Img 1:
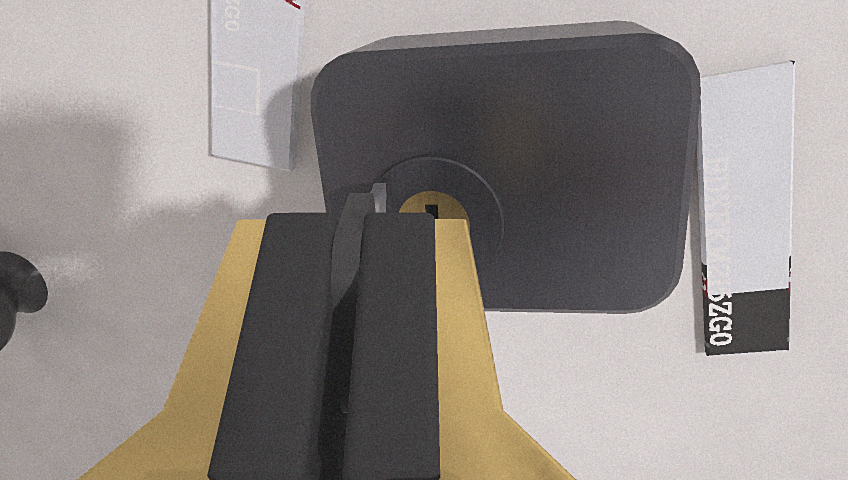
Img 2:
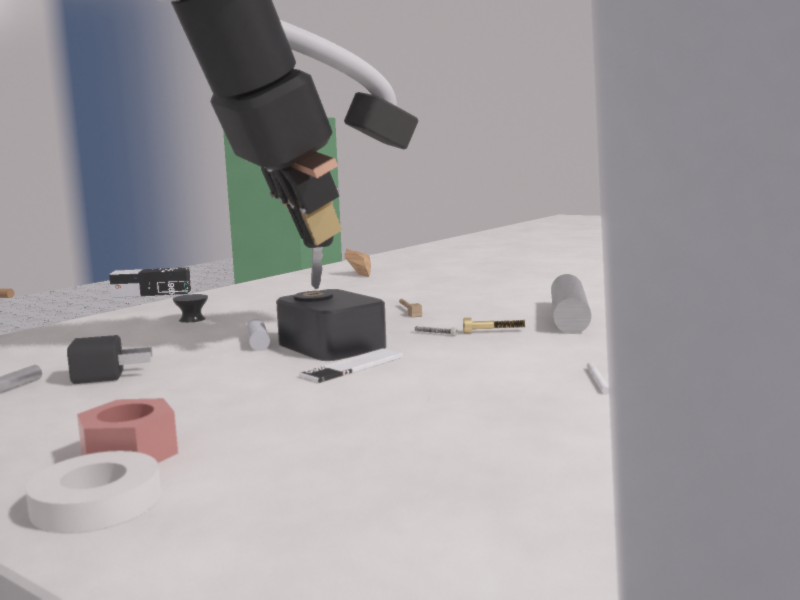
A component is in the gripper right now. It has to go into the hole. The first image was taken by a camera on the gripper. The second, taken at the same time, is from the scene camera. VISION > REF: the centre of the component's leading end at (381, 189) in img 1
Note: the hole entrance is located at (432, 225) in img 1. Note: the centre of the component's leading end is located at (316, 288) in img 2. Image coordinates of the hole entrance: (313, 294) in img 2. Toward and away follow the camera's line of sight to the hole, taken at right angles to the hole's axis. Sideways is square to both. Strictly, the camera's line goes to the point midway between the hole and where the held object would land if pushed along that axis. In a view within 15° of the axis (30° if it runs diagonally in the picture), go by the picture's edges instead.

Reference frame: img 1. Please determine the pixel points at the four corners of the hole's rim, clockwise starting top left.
(424, 204), (437, 204), (440, 246), (428, 246)

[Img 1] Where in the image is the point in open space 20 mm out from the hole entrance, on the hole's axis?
(413, 273)

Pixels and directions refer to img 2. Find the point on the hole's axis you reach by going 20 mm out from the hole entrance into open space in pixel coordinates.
(311, 265)

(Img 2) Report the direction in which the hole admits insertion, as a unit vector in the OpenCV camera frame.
[0.03, 0.98, 0.19]

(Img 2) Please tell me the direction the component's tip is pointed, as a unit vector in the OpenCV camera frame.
[-0.08, 0.94, 0.32]

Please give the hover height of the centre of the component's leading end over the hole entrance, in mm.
1

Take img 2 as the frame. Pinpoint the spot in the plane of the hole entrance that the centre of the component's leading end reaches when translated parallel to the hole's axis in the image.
(316, 290)

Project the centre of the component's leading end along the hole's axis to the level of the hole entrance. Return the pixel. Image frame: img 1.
(383, 186)

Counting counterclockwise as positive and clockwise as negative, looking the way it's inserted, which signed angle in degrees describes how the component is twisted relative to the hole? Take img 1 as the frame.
-4.3°

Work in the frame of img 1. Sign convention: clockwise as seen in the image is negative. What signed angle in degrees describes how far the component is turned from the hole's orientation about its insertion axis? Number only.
-4.3

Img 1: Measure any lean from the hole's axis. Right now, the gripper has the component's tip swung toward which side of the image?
Left

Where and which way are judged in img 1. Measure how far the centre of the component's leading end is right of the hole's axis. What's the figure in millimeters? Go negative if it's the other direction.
-12

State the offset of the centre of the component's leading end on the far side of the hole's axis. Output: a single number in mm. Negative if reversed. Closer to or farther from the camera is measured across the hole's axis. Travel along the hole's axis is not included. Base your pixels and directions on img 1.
-2

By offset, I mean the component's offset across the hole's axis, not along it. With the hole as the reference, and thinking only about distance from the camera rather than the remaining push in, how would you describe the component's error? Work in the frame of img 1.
Closer to the camera than the target

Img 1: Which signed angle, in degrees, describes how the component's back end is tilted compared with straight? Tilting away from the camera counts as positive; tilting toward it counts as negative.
-5.5°

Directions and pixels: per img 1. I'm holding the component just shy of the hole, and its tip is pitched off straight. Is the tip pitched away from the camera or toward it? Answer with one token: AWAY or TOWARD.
AWAY
